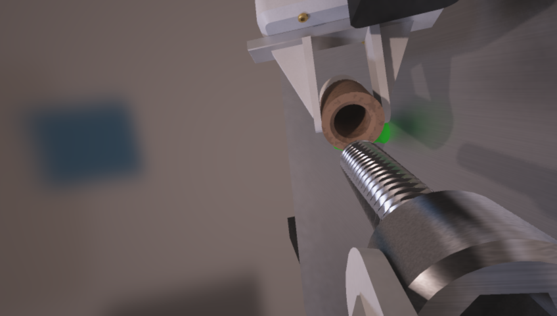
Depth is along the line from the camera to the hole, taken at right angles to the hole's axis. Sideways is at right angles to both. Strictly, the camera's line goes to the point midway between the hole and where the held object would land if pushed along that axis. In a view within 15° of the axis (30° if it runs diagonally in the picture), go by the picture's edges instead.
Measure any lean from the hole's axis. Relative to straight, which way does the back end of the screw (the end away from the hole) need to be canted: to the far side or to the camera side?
Far side
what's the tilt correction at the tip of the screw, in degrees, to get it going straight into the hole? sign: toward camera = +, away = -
+5°
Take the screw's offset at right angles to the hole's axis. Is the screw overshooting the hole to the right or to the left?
left
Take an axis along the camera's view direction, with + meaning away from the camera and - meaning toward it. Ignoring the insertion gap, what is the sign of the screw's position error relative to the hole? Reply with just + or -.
+
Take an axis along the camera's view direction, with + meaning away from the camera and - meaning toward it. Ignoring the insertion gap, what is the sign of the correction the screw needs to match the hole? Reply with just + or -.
-
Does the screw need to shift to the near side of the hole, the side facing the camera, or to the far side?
near
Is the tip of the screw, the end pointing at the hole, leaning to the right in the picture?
No
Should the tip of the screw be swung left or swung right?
It should be swung right.
